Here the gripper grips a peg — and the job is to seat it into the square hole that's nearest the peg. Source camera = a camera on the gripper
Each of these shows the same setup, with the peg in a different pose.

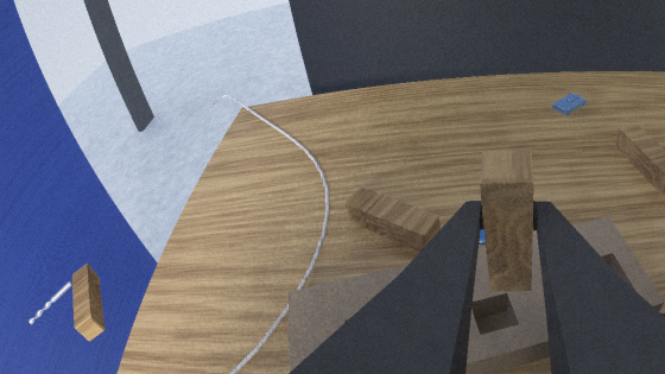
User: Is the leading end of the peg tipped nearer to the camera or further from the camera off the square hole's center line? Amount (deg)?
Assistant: 0°

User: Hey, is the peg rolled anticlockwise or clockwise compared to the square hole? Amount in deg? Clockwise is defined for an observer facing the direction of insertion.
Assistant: Clockwise, 18°

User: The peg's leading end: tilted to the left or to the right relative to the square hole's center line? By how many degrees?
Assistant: Right, 2°

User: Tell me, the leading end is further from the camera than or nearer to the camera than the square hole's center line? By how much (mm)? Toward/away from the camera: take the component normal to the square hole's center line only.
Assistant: Further, 3 mm

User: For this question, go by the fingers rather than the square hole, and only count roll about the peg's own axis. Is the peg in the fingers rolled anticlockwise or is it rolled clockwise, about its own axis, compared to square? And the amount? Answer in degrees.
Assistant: 0°
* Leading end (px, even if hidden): [510, 276]
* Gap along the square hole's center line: 23 mm

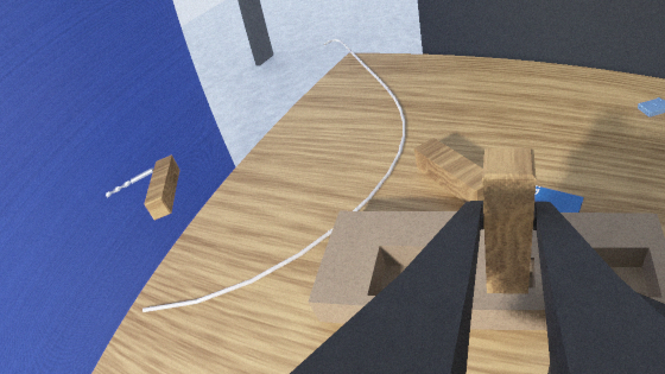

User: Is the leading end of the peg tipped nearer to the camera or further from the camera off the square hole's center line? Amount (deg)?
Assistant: Nearer, 3°

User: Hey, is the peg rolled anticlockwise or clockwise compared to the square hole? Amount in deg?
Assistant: 0°

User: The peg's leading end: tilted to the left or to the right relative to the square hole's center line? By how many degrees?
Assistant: 0°

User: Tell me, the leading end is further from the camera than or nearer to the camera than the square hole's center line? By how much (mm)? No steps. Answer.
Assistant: Nearer, 17 mm

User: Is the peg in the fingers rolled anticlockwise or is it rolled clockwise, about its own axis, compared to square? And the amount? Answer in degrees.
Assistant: 0°
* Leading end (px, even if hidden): [507, 279]
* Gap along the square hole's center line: 17 mm

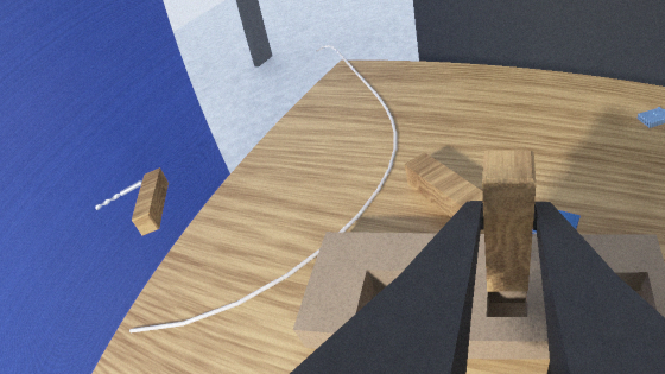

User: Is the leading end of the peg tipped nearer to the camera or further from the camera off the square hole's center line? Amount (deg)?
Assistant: 0°

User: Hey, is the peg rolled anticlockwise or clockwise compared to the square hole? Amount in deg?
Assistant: 0°

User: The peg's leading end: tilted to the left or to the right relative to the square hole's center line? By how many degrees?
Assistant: 0°

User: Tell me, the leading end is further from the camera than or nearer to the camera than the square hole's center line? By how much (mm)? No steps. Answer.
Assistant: 0 mm

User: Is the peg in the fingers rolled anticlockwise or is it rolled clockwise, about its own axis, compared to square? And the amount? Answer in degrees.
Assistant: 0°
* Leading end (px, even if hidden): [507, 276]
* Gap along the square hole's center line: 17 mm

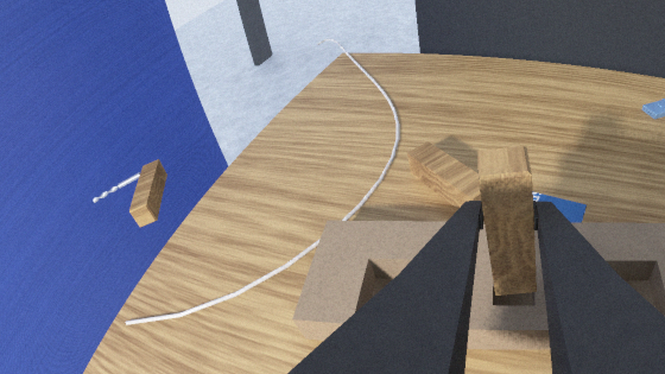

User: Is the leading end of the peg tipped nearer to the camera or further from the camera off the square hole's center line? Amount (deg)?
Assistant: Nearer, 3°

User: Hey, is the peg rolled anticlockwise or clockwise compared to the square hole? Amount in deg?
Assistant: Anticlockwise, 4°

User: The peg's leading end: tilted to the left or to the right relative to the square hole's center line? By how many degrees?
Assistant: Right, 5°

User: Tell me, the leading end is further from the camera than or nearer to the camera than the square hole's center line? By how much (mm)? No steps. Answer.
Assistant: Nearer, 3 mm

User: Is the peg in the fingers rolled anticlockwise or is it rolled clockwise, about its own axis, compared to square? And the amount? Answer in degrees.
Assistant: Anticlockwise, 4°
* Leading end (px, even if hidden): [514, 279]
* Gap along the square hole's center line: 10 mm

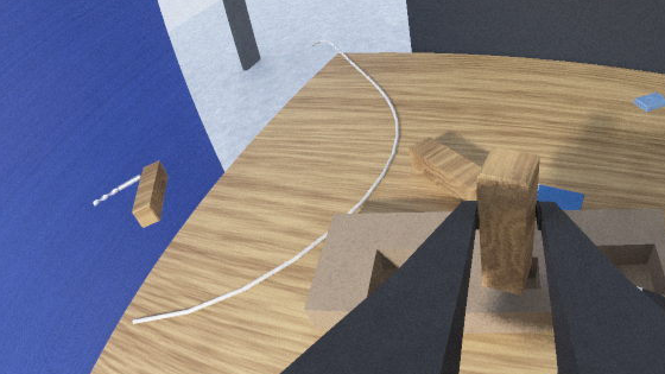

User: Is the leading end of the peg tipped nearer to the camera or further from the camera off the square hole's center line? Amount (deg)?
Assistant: 0°

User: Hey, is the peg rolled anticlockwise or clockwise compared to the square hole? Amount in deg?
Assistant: Clockwise, 18°

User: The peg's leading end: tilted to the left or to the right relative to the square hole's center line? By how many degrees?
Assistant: 0°

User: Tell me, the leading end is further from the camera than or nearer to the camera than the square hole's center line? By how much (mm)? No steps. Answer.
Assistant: Nearer, 11 mm

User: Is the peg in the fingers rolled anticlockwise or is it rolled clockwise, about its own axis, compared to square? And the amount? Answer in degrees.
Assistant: Clockwise, 16°
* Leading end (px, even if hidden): [507, 276]
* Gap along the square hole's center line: 11 mm

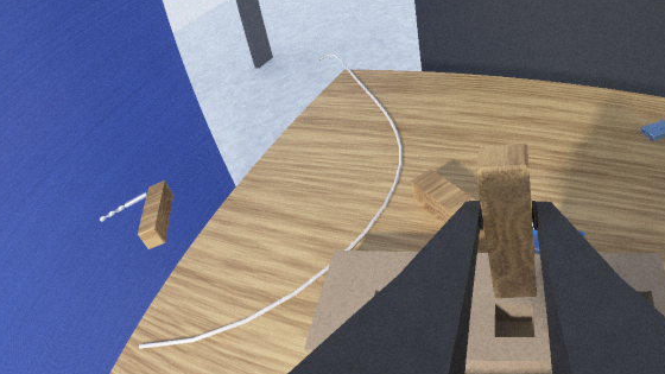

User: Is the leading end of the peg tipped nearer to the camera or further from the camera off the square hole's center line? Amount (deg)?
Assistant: Nearer, 8°

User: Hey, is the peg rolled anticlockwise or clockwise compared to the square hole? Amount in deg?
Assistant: 0°

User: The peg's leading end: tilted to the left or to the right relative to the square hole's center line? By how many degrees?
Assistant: Right, 6°

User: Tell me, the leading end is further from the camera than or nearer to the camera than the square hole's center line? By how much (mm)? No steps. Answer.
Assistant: 0 mm

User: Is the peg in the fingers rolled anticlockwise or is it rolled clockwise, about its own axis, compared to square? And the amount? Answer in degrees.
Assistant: 0°
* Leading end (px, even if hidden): [515, 284]
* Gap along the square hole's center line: 28 mm

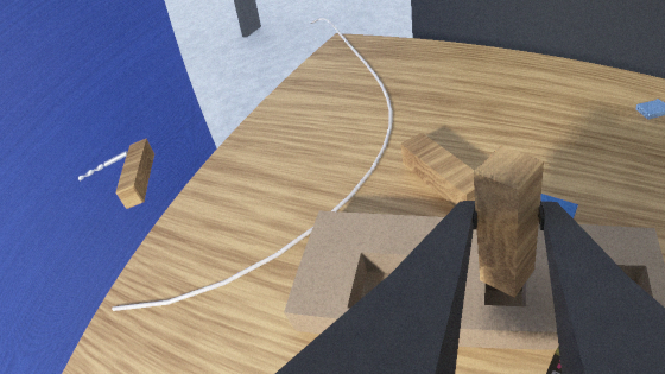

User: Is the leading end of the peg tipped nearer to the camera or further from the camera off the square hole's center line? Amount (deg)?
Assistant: Nearer, 2°

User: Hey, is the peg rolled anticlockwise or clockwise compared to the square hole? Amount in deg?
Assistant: Clockwise, 31°

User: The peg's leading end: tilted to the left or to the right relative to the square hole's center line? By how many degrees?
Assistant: Right, 4°

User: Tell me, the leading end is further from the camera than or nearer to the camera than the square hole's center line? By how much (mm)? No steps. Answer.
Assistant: Nearer, 2 mm

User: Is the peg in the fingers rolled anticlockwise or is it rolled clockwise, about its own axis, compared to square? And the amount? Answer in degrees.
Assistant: Clockwise, 31°
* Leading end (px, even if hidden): [507, 276]
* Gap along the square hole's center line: 12 mm

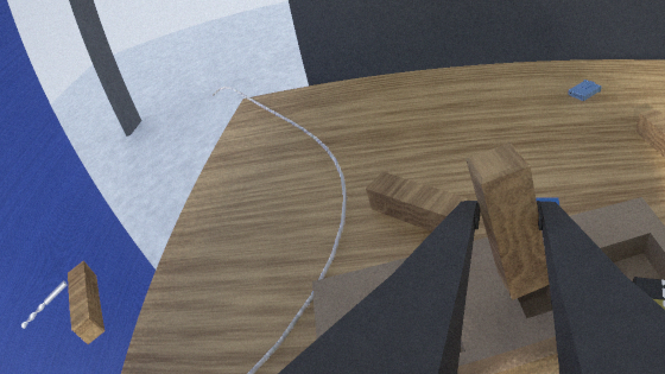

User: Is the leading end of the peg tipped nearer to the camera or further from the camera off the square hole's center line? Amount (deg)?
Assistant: Nearer, 3°

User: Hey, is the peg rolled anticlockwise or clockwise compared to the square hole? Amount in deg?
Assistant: Anticlockwise, 2°

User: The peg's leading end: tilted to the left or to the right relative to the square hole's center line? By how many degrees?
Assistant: Right, 11°

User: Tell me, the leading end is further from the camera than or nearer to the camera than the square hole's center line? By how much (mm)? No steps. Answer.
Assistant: Nearer, 1 mm

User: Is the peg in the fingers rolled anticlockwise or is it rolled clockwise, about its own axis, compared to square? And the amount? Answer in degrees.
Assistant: Anticlockwise, 21°
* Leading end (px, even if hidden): [523, 280]
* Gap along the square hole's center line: 12 mm
